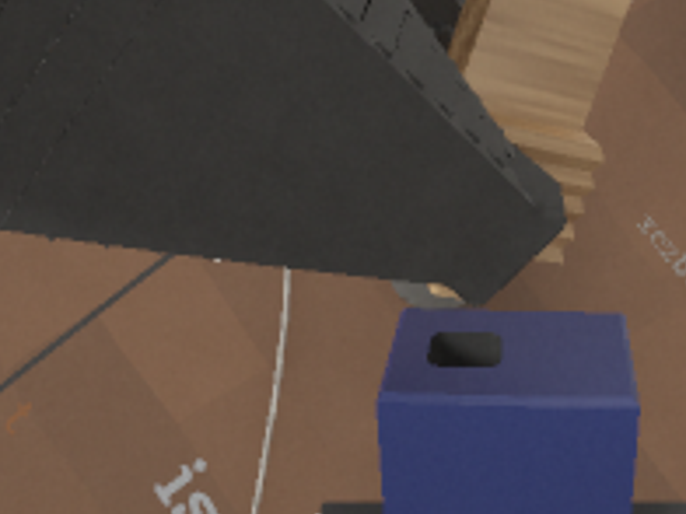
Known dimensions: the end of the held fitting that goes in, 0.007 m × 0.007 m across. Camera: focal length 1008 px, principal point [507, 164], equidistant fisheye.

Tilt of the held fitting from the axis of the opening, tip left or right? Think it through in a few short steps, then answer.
Tip at [444, 288]
20 mm back along its center line: [512, 100]
If it were straight, that would be at [441, 90]
The difference has a component of 70.9 px right
At about 10.9 px/mm, that's 70.9 / 10.9 = 6.5 mm
Its back end leans asin(6.5 / 20) = 19° that way, so its tip points left
So: Left
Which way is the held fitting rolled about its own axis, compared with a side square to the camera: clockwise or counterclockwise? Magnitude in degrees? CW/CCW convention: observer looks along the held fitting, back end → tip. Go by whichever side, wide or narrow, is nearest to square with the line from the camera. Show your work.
Across its tip, its midline runs from [428, 286] to [461, 290]
Square to the camera, that would run from [427, 282] to [462, 294]
So it's rolled about 29° counterclockwise
So: Counterclockwise, 29°
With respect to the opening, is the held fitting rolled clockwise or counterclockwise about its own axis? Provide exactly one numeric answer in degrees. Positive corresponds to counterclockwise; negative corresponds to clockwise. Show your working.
Across its tip, its midline runs from [428, 286] to [461, 290]
Matched to the opening, that would run from [427, 282] to [462, 294]
So it's rolled about 26° counterclockwise
So: +26
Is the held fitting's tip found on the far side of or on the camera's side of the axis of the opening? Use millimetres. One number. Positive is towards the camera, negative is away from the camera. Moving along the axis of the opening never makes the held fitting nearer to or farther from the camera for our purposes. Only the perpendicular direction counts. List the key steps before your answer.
Tip at [444, 288], opening at [465, 349]
Gap along the axis ≈ 7.3 mm
Pushed straight in, it lands at [445, 352]
Its miss has a component of 3.6 px towards the camera
Scale that way ≈ 4.78 px/mm
Offset = 3.6 / 4.78 = 0.8 mm
So: +0.8
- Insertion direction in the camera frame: [-0.01, 0.95, 0.32]
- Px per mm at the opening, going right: 9.8
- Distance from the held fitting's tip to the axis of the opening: 2.1 mm
